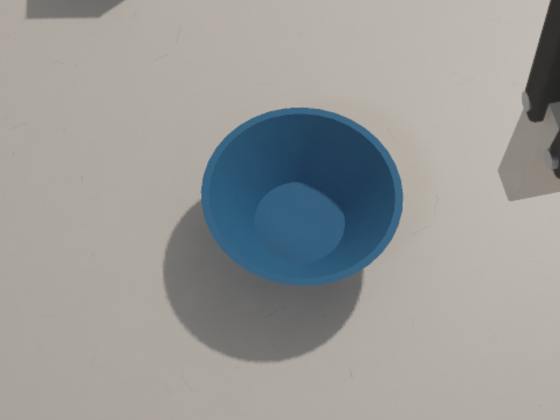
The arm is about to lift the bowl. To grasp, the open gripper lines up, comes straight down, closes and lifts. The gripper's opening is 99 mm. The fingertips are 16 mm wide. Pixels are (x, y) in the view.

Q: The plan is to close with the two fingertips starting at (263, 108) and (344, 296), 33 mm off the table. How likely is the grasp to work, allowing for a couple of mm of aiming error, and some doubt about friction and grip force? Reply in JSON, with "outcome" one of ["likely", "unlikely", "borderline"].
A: {"outcome": "borderline"}
